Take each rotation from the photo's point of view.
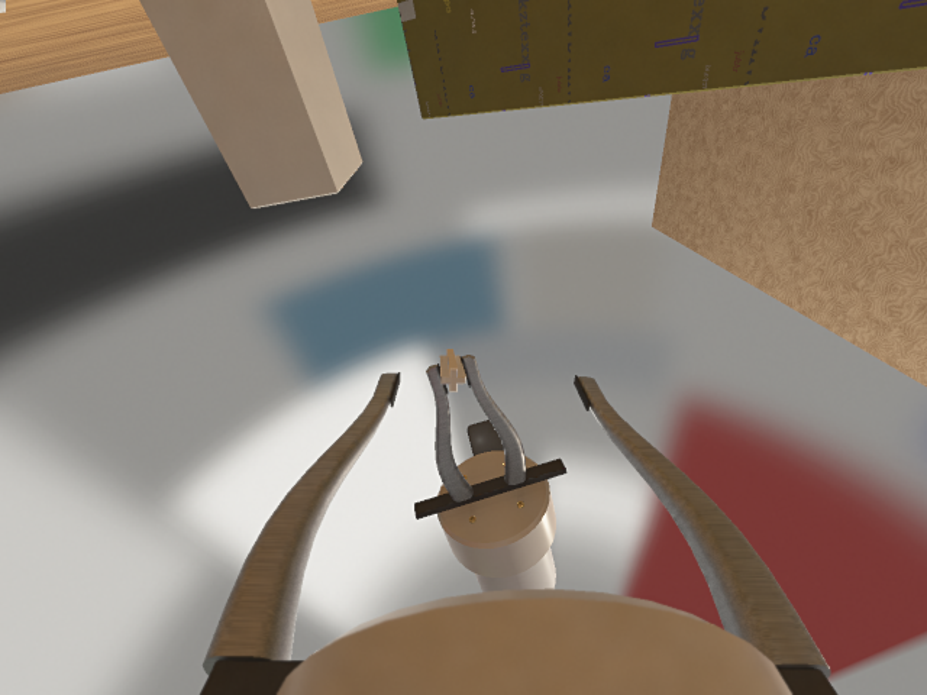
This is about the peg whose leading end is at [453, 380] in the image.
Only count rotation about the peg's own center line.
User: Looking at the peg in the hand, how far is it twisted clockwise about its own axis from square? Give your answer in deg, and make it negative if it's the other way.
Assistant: 18

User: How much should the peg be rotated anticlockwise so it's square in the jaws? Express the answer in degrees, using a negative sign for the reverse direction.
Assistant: 18
